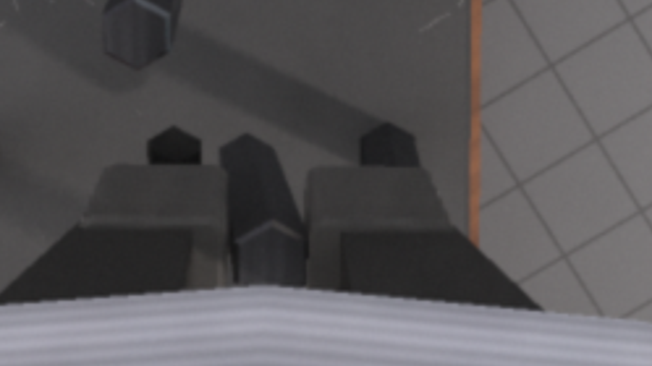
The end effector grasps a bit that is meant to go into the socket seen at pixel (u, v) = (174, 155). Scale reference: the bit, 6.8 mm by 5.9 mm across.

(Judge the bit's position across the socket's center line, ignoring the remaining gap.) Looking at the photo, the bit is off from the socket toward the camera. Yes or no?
Yes
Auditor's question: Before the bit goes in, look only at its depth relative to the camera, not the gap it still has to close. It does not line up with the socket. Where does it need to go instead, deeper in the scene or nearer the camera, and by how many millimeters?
Deeper in the scene, 4.1 mm
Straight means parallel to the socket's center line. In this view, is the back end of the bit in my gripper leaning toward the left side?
No
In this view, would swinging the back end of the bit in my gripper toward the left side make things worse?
No
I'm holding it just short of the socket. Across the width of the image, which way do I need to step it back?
To the left.
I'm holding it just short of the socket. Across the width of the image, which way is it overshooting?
To the right.
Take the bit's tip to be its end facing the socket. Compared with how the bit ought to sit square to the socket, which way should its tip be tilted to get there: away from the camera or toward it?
Toward it
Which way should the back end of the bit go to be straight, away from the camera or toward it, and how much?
Away from the camera, 9.9 degrees.
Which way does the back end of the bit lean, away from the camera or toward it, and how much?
Toward the camera, 9.9 degrees.
